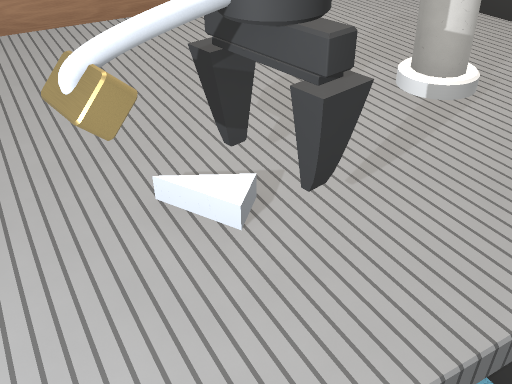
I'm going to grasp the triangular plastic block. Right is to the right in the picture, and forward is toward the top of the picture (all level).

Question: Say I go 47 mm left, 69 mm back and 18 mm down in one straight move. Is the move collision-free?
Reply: No
